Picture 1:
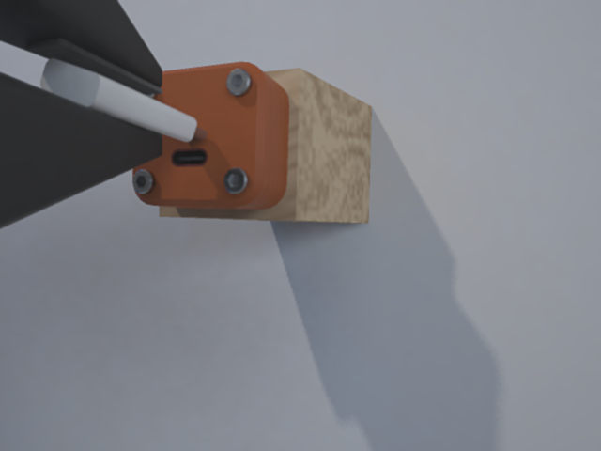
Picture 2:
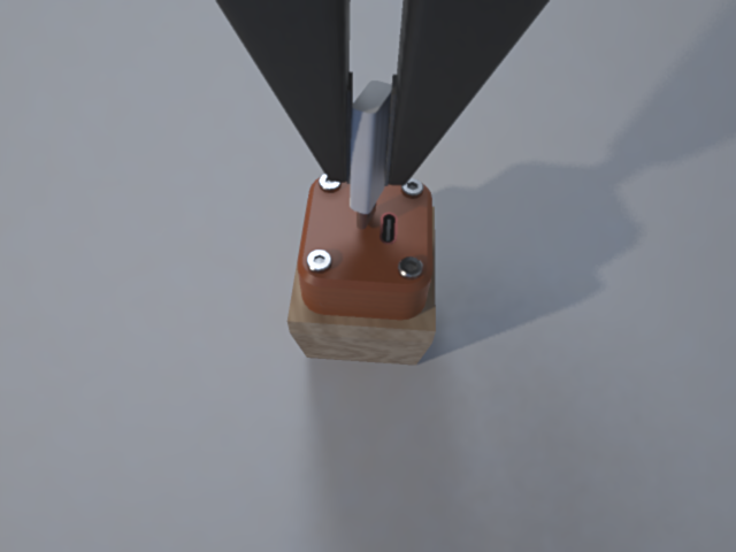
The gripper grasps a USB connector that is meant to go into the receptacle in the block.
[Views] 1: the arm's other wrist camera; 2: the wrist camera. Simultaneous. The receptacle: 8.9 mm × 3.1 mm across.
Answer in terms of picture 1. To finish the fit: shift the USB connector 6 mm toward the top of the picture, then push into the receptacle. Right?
No. That move goes the wrong way. Swing the USB connector's back end 4 degrees further from the camera, pivoting on its tip. Roll it 20 degrees anticlockwise, as seen from its back end. Move the USB connector 6 mm toward the bottom of the picture. Then guide it straight in.
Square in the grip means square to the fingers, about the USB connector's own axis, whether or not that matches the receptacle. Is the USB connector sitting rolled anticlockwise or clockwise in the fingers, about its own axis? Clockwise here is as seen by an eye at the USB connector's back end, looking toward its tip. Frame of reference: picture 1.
Clockwise
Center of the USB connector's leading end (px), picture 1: x=191, y=131
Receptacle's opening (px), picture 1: x=189, y=157
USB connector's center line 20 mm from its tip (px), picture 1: x=133, y=107
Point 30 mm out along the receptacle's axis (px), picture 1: x=79, y=128
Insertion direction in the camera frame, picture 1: [0.35, 0.01, 0.94]
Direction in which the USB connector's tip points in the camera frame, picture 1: [0.28, 0.00, 0.96]
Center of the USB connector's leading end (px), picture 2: x=366, y=218
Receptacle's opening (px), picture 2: x=388, y=228
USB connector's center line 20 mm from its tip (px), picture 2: x=369, y=154
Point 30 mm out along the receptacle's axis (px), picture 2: x=397, y=134
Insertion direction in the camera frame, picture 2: [-0.03, 0.54, 0.84]
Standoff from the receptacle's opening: 1 mm
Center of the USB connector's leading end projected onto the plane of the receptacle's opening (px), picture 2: x=366, y=221
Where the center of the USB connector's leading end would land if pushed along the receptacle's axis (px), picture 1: x=195, y=132
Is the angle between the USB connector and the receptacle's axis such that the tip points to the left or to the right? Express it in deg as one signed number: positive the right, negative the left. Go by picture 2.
0
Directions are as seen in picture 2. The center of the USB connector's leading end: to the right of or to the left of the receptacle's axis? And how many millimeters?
6 mm left
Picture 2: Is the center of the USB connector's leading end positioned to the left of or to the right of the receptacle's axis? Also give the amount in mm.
6 mm left
